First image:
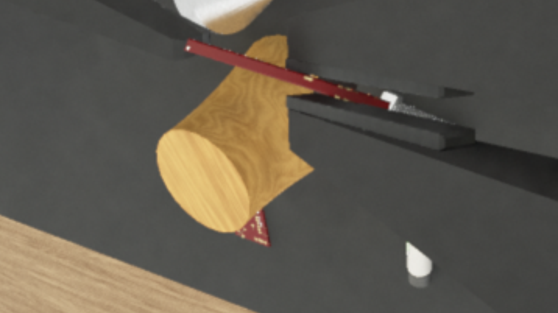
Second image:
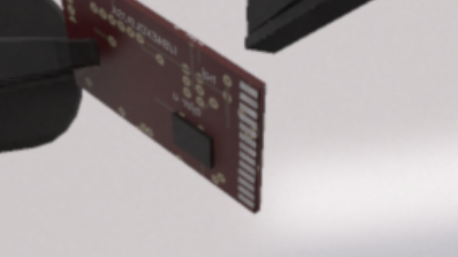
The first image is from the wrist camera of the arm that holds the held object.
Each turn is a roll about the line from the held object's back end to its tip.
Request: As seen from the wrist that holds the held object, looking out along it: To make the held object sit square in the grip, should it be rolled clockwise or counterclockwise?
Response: Counterclockwise
